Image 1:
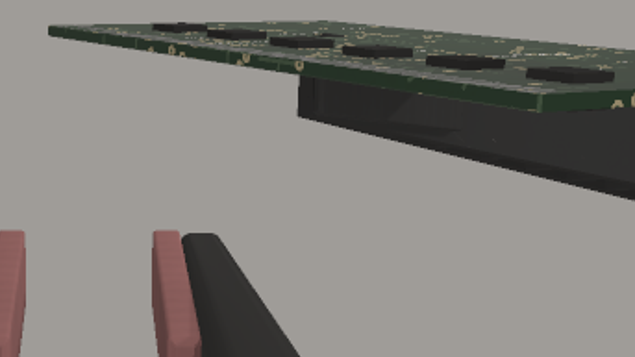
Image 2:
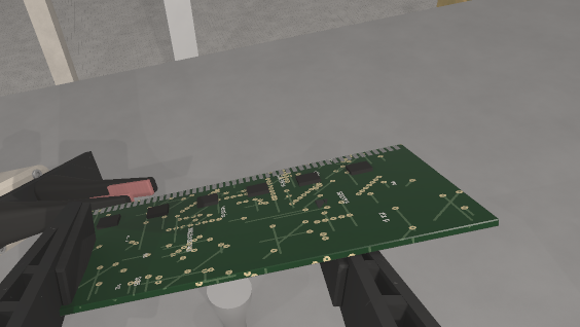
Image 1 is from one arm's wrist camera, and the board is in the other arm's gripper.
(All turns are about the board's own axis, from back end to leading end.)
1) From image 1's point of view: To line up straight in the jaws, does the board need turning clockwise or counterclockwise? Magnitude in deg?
counterclockwise, 12°
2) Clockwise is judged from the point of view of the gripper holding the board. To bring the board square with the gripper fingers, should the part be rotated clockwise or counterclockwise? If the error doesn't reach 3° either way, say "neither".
clockwise
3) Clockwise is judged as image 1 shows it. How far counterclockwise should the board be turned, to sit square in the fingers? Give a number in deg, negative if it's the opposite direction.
12
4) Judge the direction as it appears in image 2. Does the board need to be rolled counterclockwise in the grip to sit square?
no
